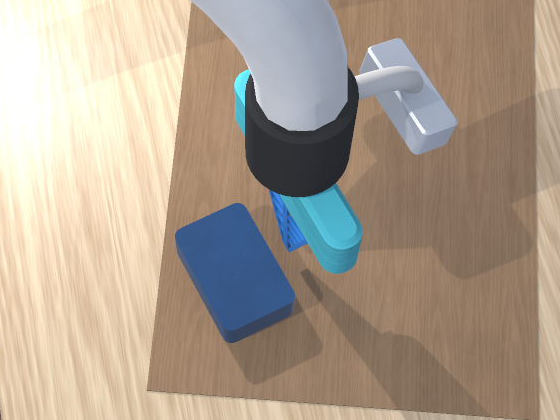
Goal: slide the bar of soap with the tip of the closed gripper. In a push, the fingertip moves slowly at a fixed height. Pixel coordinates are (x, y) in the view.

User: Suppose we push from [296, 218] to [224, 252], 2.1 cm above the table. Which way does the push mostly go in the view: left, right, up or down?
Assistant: left

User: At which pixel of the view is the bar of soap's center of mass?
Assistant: [234, 272]

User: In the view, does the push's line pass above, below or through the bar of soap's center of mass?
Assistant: Above it

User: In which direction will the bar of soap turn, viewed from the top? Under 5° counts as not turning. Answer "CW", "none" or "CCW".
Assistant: CCW
